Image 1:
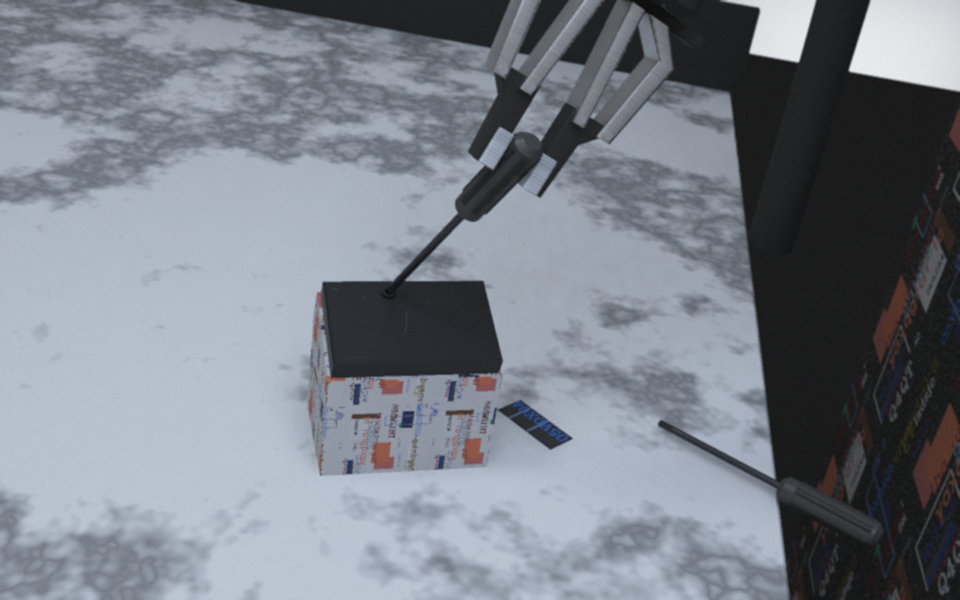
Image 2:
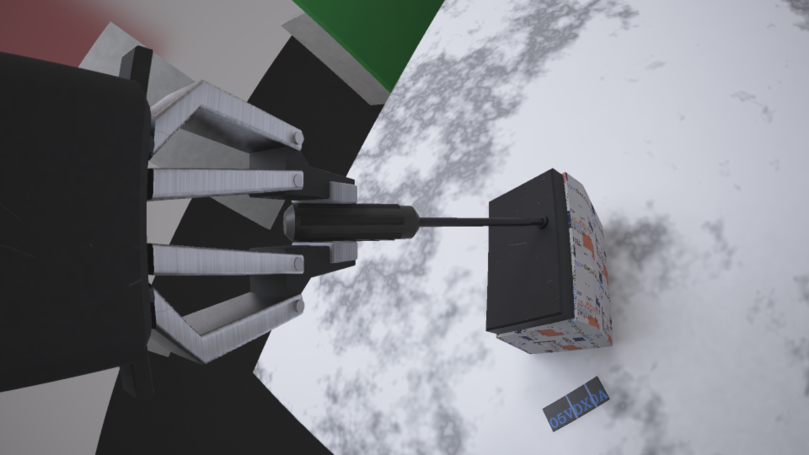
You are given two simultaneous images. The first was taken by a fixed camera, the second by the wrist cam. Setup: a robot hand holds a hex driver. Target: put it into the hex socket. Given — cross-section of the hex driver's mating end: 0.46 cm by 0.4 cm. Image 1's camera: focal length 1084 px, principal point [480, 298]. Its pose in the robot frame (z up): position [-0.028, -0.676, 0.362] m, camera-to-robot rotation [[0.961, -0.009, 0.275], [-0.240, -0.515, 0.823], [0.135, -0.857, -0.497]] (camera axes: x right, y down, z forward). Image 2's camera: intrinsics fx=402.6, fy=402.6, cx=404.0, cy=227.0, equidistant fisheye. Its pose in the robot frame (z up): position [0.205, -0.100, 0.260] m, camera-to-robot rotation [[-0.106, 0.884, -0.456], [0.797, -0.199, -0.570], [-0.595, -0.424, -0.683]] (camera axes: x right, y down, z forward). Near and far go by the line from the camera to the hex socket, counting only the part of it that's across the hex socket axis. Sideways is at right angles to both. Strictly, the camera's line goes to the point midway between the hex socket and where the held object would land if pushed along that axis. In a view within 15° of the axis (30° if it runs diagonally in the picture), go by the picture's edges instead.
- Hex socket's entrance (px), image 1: [388, 291]
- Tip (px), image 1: [390, 289]
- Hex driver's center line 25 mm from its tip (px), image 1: [411, 267]
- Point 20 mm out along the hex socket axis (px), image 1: [394, 267]
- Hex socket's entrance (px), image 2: [540, 221]
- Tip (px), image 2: [540, 221]
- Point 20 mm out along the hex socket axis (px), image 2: [518, 209]
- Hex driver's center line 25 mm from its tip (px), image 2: [508, 222]
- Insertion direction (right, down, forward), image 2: [0.82, 0.34, 0.46]
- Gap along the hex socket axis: 0.8 mm
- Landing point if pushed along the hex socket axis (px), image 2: [541, 222]
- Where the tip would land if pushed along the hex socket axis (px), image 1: [390, 290]

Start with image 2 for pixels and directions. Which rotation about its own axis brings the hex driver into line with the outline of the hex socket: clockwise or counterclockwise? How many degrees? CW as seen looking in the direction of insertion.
Hard to tell from this view: probably between 16° counterclockwise and 52° counterclockwise. A closer look or another angle would help.

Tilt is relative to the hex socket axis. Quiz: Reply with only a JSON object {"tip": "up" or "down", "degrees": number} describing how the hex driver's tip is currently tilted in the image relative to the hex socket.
{"tip": "up", "degrees": 20}

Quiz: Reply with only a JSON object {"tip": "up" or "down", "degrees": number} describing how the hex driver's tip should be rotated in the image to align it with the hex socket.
{"tip": "down", "degrees": 20}

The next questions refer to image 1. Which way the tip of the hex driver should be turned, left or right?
It should be turned to the right.

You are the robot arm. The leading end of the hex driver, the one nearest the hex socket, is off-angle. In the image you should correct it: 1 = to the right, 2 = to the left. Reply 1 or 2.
1
